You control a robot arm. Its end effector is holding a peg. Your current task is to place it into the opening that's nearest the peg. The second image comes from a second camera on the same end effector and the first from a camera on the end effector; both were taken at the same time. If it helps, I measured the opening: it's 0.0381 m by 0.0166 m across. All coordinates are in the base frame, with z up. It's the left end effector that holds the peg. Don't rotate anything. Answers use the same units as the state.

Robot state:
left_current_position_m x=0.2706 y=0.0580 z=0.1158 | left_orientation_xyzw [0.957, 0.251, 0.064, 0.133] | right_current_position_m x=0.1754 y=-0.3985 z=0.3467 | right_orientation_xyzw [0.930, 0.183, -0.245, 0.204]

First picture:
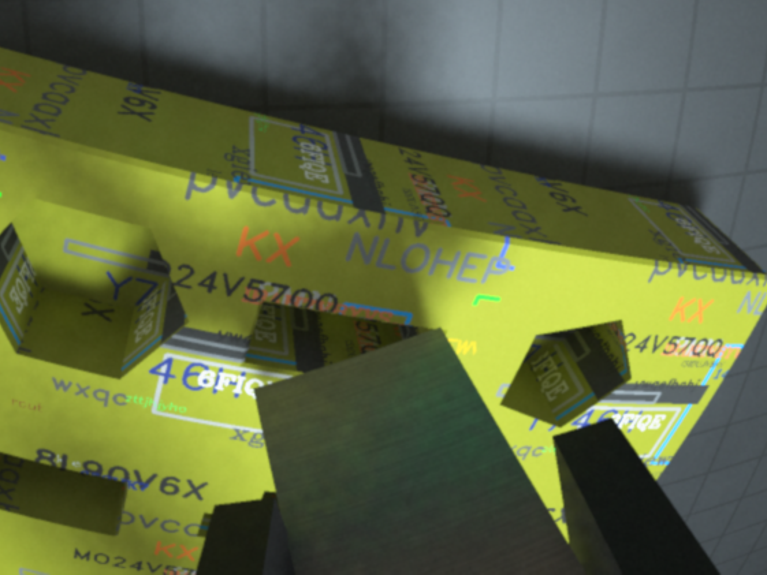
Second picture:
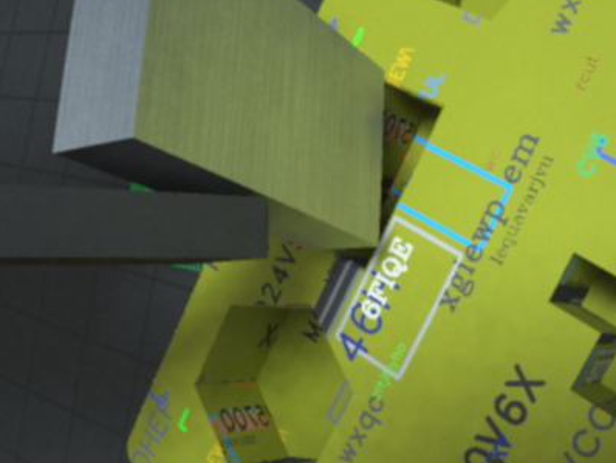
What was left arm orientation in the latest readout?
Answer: [0.957, 0.251, 0.064, 0.133]
